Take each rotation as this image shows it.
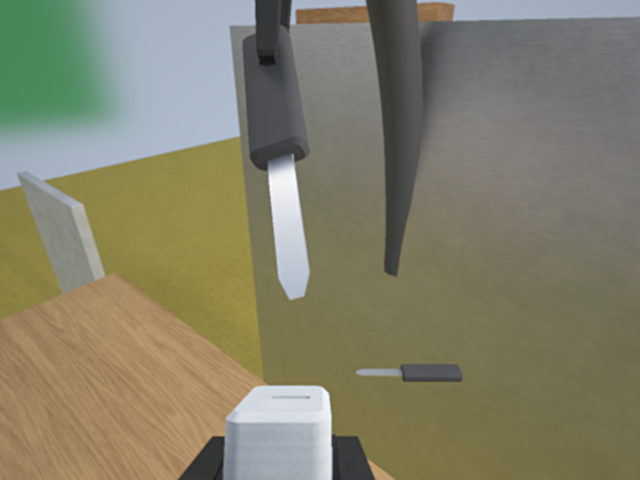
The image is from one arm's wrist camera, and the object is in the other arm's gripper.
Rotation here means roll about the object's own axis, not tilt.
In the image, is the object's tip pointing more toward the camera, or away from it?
Toward

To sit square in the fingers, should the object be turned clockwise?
Yes

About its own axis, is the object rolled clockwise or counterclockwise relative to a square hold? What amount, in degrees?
Counterclockwise, 15°
